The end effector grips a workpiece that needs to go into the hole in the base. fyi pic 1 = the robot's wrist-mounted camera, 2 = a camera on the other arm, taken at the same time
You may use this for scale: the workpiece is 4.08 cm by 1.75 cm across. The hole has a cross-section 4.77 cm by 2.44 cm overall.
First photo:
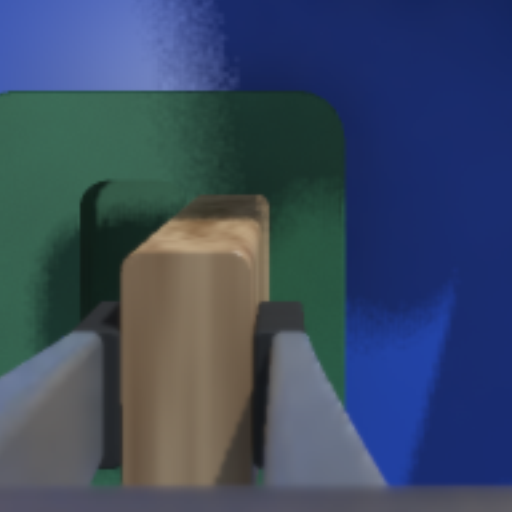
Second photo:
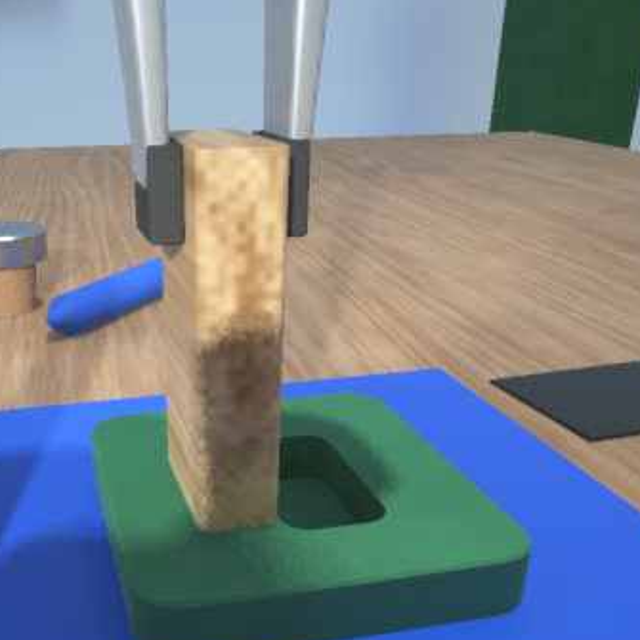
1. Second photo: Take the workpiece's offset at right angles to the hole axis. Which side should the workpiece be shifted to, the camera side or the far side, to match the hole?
The far side, 6.6 mm.

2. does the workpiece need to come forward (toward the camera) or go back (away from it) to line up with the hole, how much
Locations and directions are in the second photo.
back, 6.6 mm

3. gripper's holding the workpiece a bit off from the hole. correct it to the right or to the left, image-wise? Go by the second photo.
to the right

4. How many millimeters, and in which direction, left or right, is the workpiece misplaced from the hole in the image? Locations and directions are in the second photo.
20.8 mm, left
